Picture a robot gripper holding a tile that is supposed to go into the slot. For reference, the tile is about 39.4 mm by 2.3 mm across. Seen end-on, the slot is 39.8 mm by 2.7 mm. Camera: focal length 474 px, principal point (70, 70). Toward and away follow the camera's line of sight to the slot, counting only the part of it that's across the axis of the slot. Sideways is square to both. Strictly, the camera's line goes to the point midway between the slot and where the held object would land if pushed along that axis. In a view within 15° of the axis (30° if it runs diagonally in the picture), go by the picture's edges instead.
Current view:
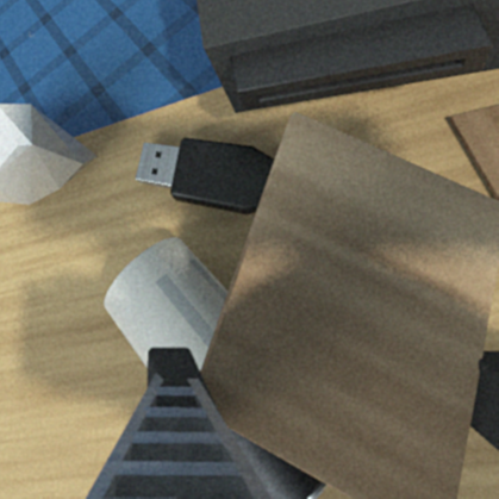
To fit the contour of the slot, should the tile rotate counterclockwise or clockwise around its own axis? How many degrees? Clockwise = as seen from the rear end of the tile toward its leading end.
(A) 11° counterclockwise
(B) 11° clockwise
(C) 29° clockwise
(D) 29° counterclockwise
D
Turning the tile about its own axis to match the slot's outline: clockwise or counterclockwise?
Counterclockwise
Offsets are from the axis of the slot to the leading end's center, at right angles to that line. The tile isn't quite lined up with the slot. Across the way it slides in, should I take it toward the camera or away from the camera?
away
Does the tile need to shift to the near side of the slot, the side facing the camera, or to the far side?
far
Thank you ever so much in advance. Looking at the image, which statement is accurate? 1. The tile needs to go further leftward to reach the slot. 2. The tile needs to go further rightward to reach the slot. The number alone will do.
1
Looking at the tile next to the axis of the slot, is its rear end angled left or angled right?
Left
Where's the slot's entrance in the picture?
(353, 82)
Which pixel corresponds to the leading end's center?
(394, 157)
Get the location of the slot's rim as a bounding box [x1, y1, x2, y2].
[258, 59, 463, 100]
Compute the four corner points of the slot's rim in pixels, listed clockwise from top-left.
(258, 96), (463, 59), (461, 65), (260, 100)
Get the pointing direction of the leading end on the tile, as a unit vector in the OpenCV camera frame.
[0.45, -0.84, 0.31]
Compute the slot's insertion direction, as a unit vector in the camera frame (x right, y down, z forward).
[0.03, -0.86, 0.51]
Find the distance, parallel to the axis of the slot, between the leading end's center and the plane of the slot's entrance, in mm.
20 mm
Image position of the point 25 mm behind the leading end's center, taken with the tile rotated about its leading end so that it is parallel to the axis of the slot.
(443, 304)
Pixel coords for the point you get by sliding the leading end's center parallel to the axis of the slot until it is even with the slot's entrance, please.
(364, 65)
